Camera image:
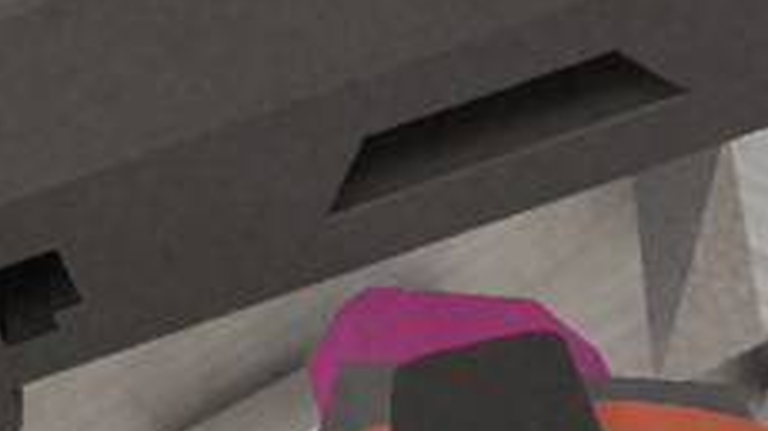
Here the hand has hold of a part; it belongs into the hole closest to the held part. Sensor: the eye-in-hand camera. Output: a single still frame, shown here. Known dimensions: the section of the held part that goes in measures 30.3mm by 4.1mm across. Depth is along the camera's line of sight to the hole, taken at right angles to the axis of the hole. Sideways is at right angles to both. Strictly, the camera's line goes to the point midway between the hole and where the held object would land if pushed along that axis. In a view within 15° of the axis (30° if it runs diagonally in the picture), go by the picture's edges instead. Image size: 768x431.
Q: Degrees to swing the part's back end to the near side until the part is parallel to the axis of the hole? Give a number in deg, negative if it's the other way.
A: 0

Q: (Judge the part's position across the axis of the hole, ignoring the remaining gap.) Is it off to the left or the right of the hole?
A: left

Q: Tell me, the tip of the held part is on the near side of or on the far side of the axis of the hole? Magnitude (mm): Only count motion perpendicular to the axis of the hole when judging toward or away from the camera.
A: 6.5 mm to the far side

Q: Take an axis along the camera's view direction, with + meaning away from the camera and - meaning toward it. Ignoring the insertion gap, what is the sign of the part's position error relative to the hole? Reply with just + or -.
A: +

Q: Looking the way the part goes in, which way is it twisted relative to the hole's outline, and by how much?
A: Clockwise, 29°

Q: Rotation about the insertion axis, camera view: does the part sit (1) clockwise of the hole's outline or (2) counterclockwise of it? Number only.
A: 1
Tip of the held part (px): [448, 304]
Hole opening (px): [498, 126]
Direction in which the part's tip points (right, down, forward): [-0.17, -0.56, 0.81]
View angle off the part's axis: 40 deg
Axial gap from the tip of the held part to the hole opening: 13.4 mm
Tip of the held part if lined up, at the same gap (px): [538, 202]
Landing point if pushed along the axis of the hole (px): [414, 224]
